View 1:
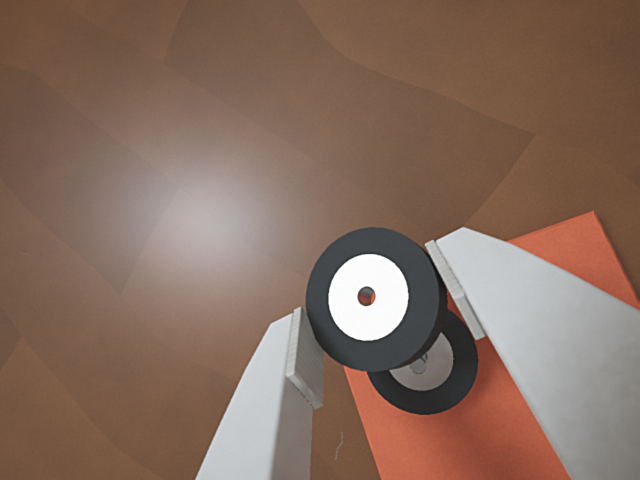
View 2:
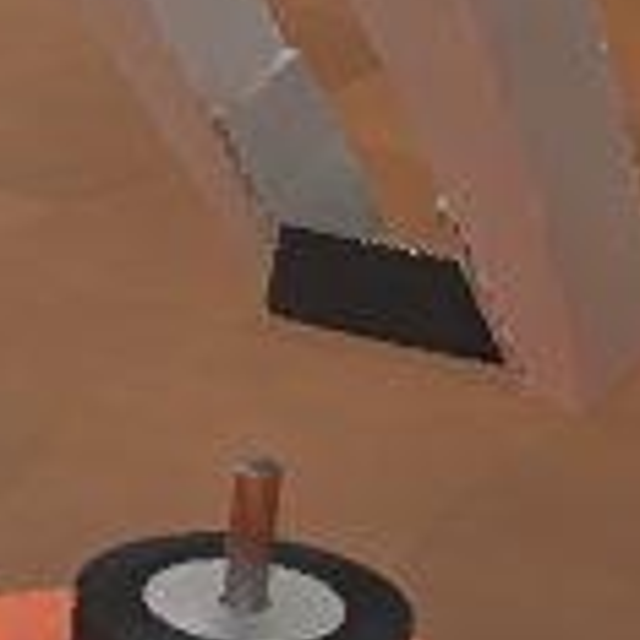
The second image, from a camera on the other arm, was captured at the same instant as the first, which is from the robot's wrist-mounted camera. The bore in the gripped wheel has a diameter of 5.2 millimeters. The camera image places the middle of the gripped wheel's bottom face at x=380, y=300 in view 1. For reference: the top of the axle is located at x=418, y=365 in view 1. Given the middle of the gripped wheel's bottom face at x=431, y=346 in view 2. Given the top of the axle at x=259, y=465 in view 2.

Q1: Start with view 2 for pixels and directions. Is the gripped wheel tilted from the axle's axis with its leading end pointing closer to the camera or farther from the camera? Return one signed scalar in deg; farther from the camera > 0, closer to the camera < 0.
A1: -17
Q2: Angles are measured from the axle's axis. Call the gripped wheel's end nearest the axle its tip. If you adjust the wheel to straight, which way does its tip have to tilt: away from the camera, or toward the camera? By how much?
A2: Away from the camera, 17 degrees
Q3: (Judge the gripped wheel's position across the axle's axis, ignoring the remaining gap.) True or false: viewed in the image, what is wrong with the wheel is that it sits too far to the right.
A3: True
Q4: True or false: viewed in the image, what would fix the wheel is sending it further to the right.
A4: False
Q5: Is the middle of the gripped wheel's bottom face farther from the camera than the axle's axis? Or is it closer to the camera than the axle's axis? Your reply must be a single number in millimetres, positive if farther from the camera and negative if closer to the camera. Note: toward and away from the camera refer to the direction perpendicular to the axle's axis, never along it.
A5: 12.6
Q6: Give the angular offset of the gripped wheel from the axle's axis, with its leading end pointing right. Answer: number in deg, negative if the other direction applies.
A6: -4
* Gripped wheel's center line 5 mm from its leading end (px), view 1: x=372, y=298
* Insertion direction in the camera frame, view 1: [0.25, 0.11, 0.96]
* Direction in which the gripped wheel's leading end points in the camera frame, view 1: [0.50, 0.24, 0.83]
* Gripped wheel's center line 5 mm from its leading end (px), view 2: x=441, y=297
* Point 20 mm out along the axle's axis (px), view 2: x=280, y=272
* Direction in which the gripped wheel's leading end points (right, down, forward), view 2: [-0.20, 0.96, 0.20]
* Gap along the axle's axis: 10.2 mm
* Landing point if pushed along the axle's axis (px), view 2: x=418, y=439
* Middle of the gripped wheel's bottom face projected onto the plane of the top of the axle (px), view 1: x=384, y=299
